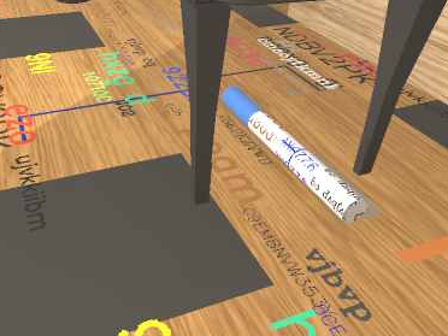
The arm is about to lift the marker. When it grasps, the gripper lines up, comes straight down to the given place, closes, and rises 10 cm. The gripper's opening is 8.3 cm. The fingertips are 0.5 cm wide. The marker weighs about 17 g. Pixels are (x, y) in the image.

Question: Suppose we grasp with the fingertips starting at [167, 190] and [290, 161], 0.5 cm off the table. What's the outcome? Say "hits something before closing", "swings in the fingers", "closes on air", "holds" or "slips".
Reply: hits something before closing
